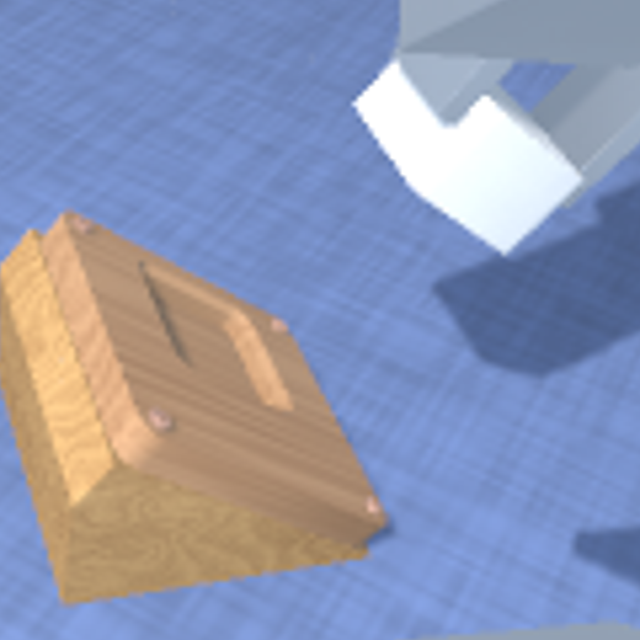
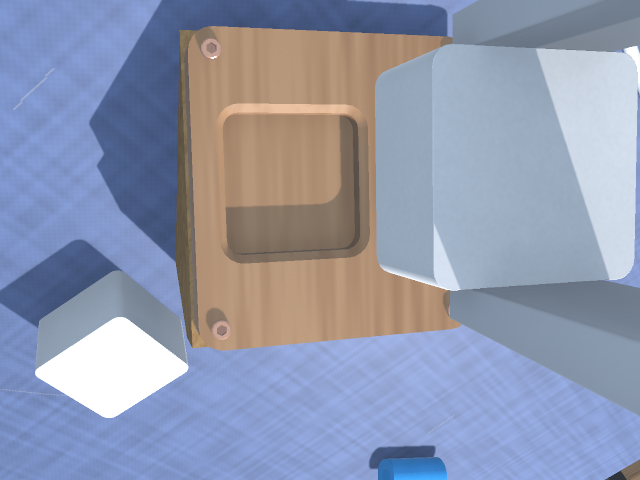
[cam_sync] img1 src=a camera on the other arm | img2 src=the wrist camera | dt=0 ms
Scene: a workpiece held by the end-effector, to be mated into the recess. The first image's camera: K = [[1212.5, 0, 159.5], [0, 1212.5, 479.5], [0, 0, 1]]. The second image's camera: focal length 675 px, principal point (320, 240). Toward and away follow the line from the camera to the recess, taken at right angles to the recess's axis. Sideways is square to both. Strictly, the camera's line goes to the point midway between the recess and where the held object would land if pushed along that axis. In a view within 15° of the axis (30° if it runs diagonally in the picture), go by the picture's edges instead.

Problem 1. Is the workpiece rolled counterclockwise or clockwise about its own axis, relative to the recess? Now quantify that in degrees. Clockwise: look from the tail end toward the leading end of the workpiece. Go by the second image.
clockwise, 0.4°
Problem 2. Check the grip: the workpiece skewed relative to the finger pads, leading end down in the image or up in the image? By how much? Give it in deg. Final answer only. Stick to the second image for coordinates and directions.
down, 1.4°
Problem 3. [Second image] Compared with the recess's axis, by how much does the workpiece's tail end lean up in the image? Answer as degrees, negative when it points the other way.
0.0
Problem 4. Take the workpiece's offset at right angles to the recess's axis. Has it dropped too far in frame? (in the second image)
No
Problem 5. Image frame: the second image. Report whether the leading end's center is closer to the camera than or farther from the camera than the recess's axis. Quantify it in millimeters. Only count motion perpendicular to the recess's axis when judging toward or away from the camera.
farther, 14.0 mm
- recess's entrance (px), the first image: (216, 336)
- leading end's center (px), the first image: (430, 179)
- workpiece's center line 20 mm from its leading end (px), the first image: (502, 106)
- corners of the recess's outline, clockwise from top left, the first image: (141, 262), (243, 314), (290, 410), (184, 361)
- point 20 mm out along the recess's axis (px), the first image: (271, 277)
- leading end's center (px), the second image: (466, 171)
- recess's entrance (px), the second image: (295, 183)
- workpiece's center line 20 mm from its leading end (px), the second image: (535, 168)
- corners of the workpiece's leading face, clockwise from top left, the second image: (374, 69), (551, 75), (549, 263), (376, 273)
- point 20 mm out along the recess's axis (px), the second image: (318, 182)
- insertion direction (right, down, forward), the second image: [-0.29, -0.07, 0.95]
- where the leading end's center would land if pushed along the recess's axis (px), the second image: (347, 177)
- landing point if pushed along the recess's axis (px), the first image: (237, 376)
